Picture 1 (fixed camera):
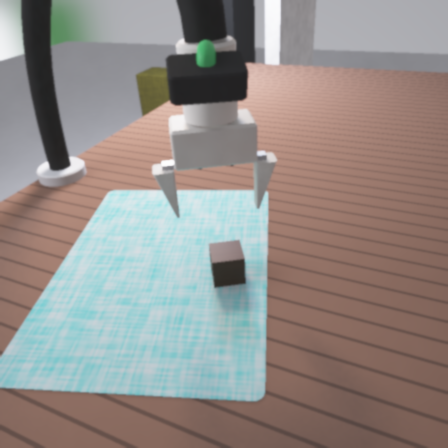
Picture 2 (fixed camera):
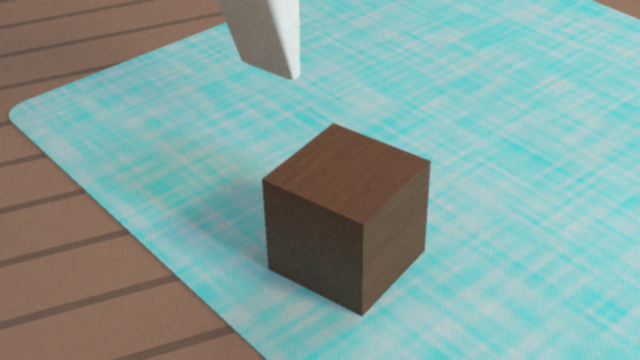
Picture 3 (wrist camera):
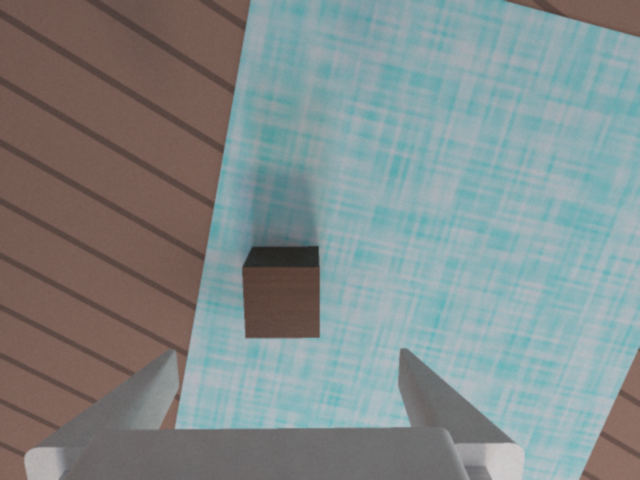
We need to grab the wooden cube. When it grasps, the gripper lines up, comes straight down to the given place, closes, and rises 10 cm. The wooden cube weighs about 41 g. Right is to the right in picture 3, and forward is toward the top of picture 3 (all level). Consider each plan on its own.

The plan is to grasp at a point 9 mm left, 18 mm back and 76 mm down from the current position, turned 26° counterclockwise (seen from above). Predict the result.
It slips out as the fingers close.

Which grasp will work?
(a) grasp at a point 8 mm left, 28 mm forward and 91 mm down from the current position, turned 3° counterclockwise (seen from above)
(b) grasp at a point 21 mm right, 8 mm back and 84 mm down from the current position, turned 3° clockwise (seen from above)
(a)

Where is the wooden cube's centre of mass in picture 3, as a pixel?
[284, 289]

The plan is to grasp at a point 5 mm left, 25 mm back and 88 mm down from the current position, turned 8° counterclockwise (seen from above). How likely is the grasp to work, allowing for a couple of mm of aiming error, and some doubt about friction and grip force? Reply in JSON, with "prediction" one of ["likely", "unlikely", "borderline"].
{"prediction": "unlikely"}

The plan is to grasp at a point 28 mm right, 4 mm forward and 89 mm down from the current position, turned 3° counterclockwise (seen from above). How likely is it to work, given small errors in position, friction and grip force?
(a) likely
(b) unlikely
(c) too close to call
b

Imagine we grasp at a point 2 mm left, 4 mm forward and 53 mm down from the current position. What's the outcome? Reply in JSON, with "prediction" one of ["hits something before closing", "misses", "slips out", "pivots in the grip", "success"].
{"prediction": "misses"}

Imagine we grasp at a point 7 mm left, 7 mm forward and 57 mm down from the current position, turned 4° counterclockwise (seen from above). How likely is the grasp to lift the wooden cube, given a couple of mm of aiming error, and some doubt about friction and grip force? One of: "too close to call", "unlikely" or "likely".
unlikely

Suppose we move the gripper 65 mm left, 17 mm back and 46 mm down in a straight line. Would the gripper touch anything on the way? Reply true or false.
false
